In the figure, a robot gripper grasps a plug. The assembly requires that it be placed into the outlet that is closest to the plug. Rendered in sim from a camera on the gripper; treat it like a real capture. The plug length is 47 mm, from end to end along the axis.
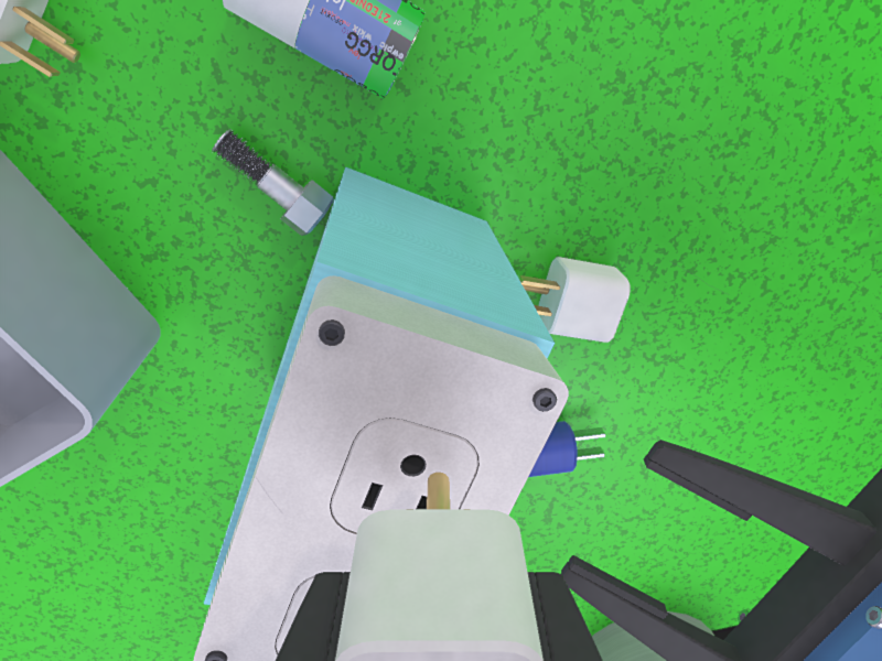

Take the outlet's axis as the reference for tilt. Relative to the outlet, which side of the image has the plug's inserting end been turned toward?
Right
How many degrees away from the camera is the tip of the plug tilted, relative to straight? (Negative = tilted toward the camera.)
-2°
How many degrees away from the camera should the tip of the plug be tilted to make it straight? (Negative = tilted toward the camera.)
2°
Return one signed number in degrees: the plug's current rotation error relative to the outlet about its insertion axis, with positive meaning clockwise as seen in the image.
-22
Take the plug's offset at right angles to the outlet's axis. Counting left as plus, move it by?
7.2 mm
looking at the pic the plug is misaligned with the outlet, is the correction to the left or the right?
to the left
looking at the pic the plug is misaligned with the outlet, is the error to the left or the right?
to the right
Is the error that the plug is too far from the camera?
No
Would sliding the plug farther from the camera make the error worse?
No
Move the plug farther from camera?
Yes
